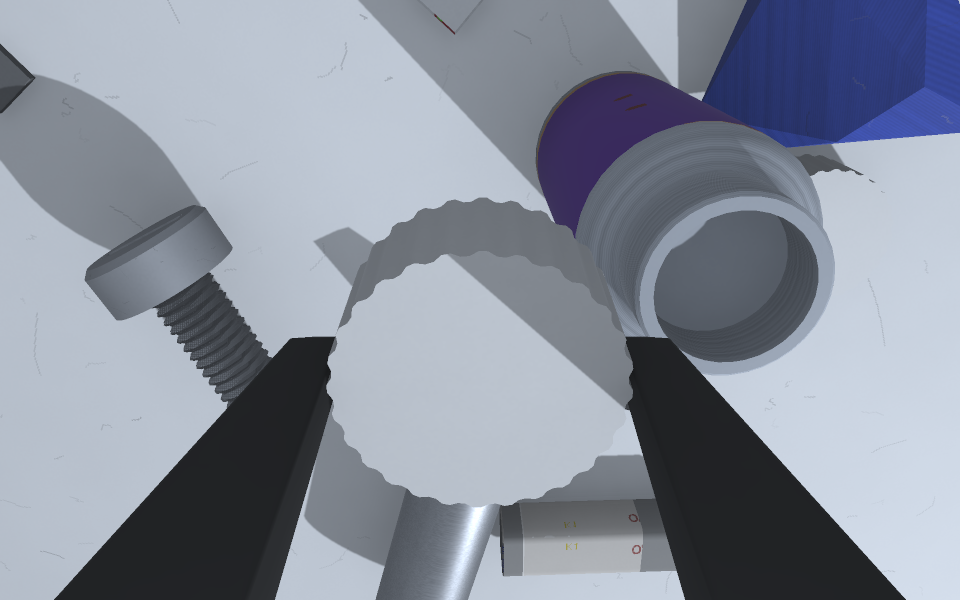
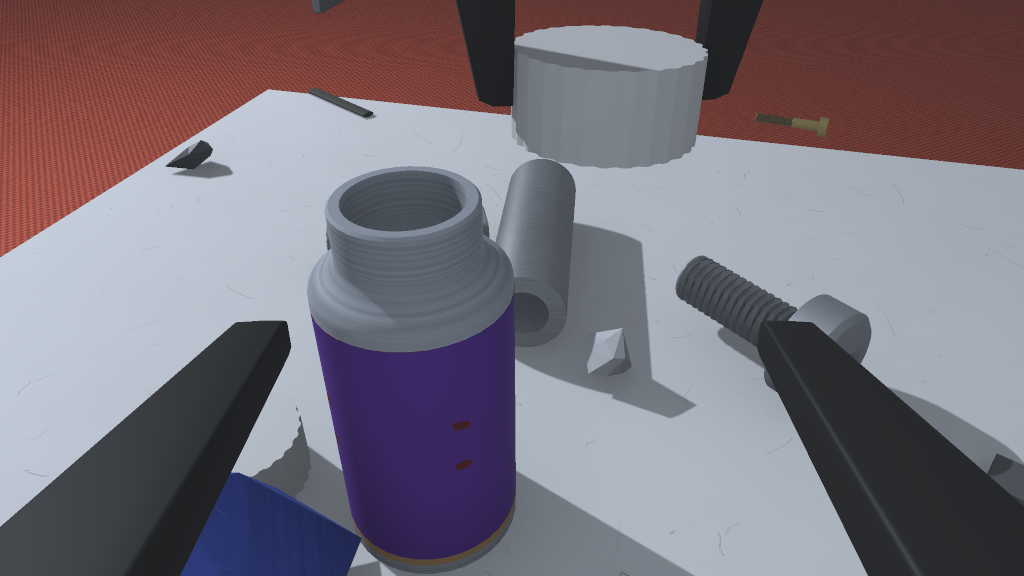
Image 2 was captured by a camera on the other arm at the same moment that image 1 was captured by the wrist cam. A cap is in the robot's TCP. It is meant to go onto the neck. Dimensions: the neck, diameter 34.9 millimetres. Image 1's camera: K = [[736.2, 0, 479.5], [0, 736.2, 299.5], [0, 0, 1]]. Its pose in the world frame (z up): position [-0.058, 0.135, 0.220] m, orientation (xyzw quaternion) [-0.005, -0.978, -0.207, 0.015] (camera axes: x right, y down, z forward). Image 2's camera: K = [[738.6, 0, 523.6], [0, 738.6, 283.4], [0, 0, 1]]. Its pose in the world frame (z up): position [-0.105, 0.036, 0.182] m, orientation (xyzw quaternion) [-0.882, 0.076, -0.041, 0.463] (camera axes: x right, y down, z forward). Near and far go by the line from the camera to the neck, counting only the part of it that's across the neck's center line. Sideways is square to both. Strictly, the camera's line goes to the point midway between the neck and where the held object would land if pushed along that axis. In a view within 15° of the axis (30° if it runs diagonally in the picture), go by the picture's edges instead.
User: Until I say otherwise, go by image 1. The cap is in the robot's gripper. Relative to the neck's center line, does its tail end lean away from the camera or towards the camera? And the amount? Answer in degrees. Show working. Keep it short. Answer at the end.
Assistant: If it were straight, the cap would be seen about 26° from end-on
It's seen about 29° from end-on
Its tail end leans 29 - 26 = 3° away from the camera, so its leading end points towards the camera
Answer: Away, 3 degrees
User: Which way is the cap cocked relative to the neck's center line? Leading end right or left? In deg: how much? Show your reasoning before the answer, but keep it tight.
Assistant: Leading end at (479, 321)
10 mm back along its center line: (479, 355)
If it were straight, that would be at (482, 351)
The difference has a component of 3.8 px left
At about 6.84 px/mm, that's 3.8 / 6.84 = 0.6 mm
Its tail end leans asin(0.6 / 10) = 3° that way, so its leading end points right
Answer: Right, 3 degrees
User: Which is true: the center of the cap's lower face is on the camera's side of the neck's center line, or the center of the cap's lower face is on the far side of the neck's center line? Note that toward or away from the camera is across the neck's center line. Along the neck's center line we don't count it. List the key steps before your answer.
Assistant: Image 1: leading end at (479, 321), neck at (735, 289)
Image 2: leading end at (602, 134), neck at (403, 198)
Let g be the gap along the axis, d the offset away from image 1's camera, and s the offset to the right in image 1
s ≈ -39.6 mm
In image 1 it looks -20.5 mm out along the axis: 0.51 g + 0.82 d + 0.25 s = -20.5
In image 2 it looks 10.6 mm out along the axis: 0.89 g + 0.42 d - 0.21 s = 10.6
Solving: g = 12.3 mm, d = -20.6 mm
Answer: Camera's side
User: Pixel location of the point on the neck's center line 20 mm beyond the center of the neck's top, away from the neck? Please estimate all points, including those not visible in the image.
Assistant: (782, 342)
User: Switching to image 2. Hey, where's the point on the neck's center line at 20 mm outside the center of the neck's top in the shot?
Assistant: (395, 113)
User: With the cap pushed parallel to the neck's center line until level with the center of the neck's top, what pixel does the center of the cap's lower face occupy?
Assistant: (598, 184)
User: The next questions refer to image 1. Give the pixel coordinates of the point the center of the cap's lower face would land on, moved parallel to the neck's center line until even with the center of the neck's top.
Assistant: (477, 290)
